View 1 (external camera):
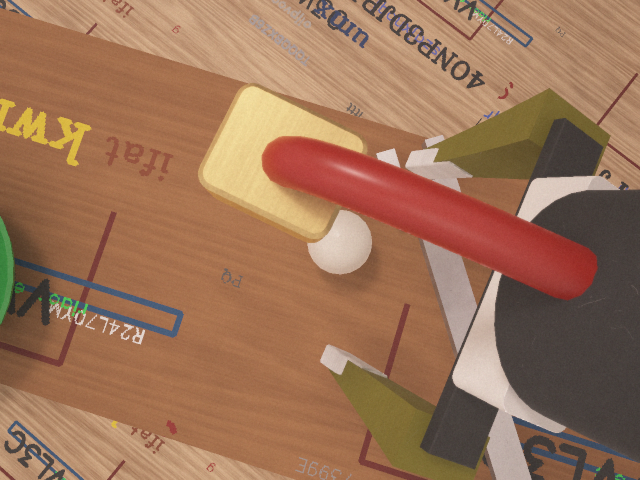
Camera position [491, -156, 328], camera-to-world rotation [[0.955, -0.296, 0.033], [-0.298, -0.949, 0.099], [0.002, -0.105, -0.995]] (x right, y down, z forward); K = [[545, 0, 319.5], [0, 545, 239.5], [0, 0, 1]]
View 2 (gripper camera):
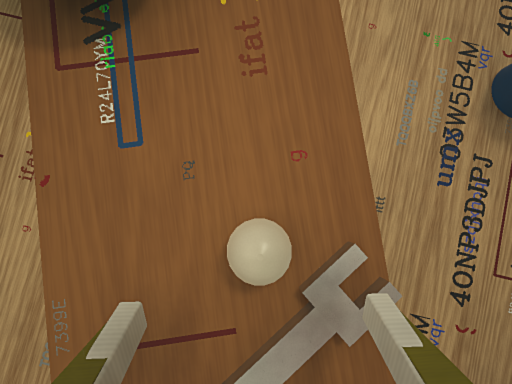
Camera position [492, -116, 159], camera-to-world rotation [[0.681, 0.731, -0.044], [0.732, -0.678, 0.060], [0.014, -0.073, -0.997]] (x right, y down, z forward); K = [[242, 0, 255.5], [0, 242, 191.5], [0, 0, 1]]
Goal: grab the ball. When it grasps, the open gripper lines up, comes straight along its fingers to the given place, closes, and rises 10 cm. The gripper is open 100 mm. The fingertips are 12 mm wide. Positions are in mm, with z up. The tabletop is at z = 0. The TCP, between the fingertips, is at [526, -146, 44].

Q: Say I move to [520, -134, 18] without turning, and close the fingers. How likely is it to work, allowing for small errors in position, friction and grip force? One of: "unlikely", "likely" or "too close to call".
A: likely

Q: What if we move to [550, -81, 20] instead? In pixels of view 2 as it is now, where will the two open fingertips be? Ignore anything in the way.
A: [280, 244] and [455, 239]

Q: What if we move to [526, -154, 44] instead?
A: [132, 325] and [352, 317]

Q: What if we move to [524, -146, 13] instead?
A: [165, 287] and [336, 282]
